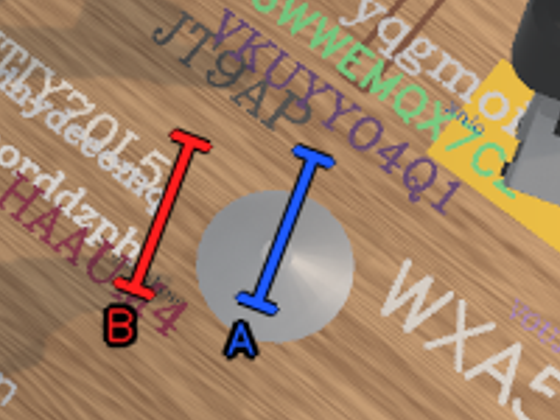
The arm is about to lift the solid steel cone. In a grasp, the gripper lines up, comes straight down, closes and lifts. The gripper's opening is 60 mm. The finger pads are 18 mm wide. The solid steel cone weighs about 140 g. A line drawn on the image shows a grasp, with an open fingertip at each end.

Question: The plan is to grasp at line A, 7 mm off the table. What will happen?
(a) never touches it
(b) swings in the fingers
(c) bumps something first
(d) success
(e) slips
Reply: c
